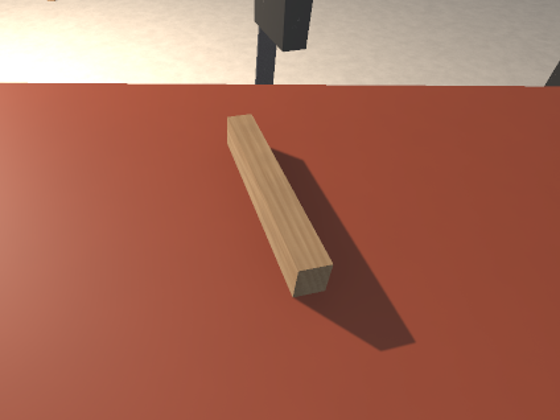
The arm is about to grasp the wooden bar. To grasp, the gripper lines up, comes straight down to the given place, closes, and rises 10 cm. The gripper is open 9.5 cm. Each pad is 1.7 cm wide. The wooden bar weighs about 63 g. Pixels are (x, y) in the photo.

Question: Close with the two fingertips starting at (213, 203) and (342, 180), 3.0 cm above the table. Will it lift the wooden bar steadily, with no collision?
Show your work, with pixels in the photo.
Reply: Way in: clear.
Between the pads: nothing. They close 0.3 cm short of it.
Answer: No.
